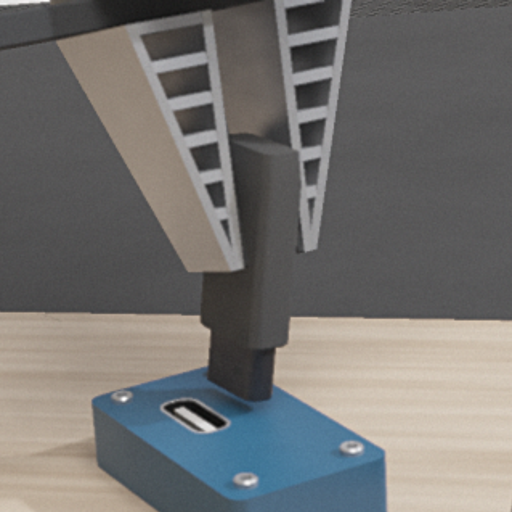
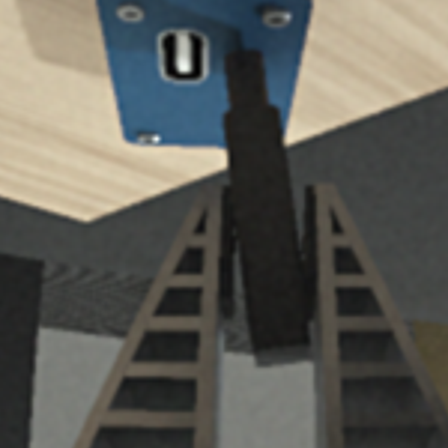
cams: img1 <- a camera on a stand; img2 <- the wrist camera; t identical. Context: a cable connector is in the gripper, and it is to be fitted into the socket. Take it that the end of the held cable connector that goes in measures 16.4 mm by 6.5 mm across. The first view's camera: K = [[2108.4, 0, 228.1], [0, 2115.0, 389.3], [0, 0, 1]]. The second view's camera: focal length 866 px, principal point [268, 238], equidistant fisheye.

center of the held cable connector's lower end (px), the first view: [239, 388]
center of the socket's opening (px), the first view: [194, 415]
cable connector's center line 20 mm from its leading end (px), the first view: [246, 290]
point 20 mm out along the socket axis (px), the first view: [187, 318]
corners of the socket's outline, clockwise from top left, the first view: [158, 406], [189, 397], [232, 425], [200, 434]
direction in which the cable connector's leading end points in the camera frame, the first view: [-0.07, 0.94, 0.32]
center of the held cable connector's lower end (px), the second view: [243, 72]
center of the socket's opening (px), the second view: [183, 57]
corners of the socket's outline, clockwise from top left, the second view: [160, 31], [203, 32], [203, 81], [164, 80]
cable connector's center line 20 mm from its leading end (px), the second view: [258, 181]
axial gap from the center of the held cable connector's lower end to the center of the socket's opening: 2.7 mm
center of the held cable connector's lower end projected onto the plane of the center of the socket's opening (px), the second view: [244, 58]
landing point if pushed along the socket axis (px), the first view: [239, 401]
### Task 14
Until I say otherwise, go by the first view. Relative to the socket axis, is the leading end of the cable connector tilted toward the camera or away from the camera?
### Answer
toward
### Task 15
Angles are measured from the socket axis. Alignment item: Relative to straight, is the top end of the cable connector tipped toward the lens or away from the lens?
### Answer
The top end is tipped 3.7° away from the lens.
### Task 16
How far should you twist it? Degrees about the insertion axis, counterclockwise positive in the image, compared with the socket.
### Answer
-4.2
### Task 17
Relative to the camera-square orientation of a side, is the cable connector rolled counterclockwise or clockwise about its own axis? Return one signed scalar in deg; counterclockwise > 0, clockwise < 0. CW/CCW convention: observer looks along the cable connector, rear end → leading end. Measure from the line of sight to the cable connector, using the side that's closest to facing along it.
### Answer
35.9
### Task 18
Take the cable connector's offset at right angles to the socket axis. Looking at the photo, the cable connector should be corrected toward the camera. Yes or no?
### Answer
Yes
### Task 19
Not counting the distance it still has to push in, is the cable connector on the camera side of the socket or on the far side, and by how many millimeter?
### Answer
On the far side, 5.5 mm.
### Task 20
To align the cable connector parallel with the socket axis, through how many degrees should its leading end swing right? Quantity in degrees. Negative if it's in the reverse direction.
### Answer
7.6
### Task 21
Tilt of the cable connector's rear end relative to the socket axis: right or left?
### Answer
right
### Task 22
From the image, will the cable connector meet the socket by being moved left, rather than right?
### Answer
Yes
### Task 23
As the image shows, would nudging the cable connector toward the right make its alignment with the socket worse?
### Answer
Yes
